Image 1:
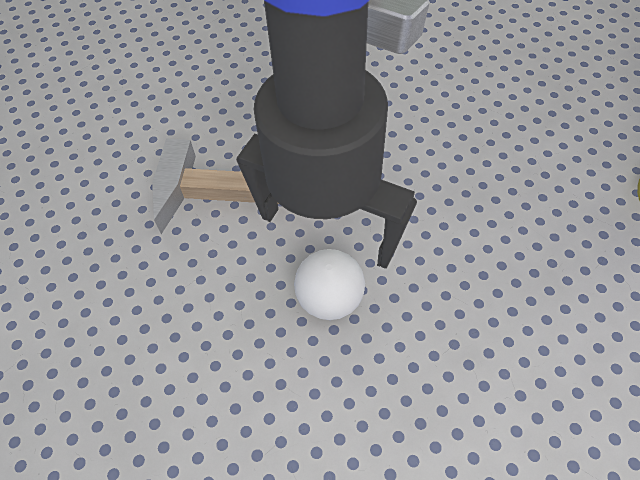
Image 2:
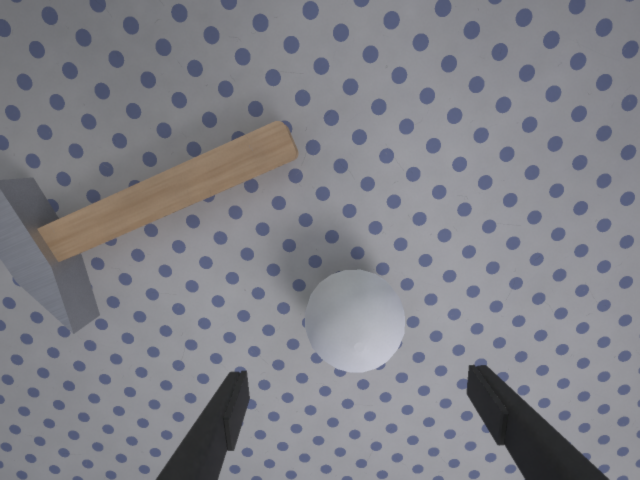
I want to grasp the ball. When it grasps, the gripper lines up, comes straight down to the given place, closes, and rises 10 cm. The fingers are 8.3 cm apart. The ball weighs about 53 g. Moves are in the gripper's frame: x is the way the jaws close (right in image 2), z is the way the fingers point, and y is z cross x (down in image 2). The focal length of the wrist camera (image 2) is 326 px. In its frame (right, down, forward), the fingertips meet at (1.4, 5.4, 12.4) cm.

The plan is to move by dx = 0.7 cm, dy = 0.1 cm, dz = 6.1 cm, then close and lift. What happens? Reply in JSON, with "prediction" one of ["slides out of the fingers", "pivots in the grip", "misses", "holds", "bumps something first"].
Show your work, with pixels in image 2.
Open fingertips: (285, 312) and (432, 308)
Their height above the table: 2.6 cm
Way in: clear.
The fingers overlap it by 3.0 cm from their tips.
Width at the pads: 5.4 cm
Once gripped, the pads press on it head-on.
Weight: about 53 g
Center of mass: (354, 318), 0.4 cm horizontally from the middle of where it's gripped
The pads can hold that.
Answer: {"prediction": "holds"}
